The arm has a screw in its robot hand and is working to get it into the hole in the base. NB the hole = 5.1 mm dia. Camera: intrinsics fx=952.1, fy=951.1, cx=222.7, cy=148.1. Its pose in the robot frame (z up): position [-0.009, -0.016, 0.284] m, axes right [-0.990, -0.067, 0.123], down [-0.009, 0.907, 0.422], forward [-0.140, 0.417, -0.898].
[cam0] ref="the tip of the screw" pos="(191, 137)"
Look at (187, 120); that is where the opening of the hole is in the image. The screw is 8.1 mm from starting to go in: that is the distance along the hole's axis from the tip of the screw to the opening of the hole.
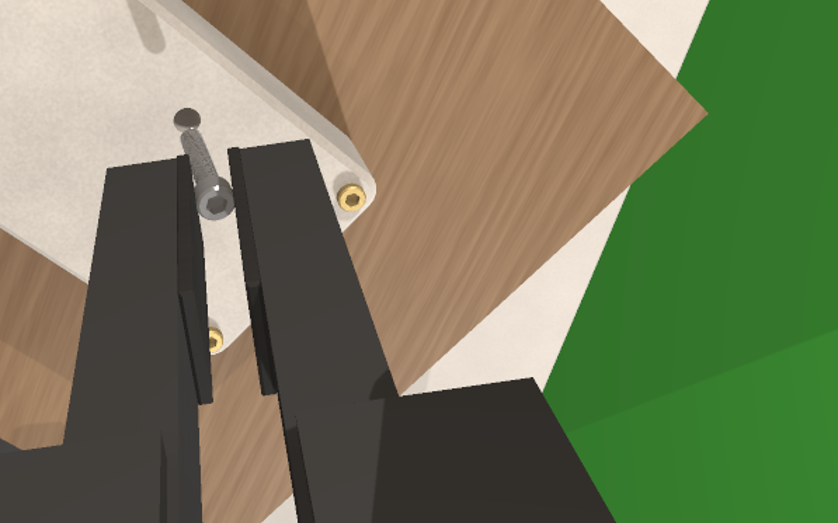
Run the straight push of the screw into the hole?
Not yet. Swing the screw's rear end 4 degrees left and 3 degrees toward the camera, pivoting on its tip. Then guide it straight in.

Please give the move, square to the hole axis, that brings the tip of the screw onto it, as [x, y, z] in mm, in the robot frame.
[-0.1, 0.2, 0.0]

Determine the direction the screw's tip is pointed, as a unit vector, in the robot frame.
[0.08, -0.04, -1.00]
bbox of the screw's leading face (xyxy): [179, 127, 202, 147]
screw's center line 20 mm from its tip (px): (212, 194)
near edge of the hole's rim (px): (184, 108)
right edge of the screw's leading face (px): (201, 134)
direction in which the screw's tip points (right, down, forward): [-0.20, -0.45, 0.87]
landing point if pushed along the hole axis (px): (186, 119)
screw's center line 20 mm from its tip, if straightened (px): (202, 190)
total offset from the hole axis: 0.2 mm
